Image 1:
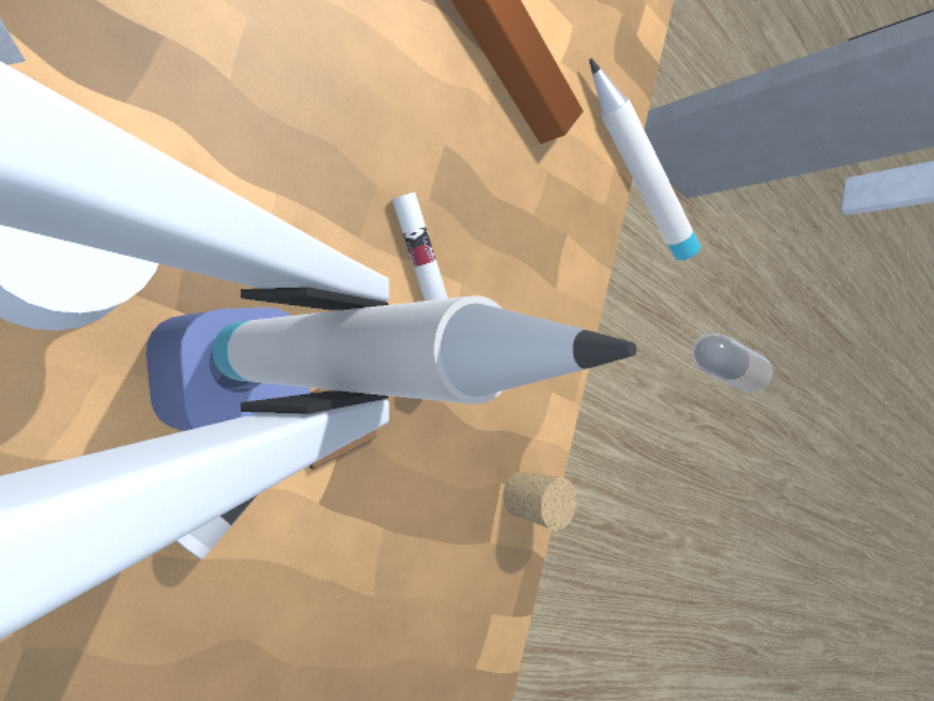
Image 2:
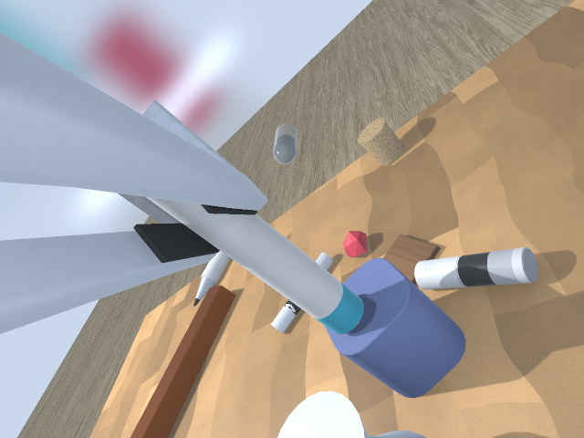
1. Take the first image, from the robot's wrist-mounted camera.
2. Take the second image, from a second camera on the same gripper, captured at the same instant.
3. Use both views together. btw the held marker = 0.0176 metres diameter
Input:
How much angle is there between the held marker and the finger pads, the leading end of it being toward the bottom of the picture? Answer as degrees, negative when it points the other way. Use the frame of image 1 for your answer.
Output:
0
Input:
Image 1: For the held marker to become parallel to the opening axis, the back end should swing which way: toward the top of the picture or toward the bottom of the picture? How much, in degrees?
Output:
0 degrees
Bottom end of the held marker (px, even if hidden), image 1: x=242, y=351
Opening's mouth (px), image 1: x=240, y=362
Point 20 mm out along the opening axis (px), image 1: x=265, y=363
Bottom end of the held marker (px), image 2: x=348, y=315
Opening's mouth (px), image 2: x=358, y=312
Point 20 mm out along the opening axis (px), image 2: x=326, y=287
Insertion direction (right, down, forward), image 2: [0.70, 0.59, 0.40]
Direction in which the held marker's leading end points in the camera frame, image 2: [0.70, 0.59, 0.41]
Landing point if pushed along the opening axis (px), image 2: x=352, y=318
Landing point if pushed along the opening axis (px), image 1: x=238, y=351
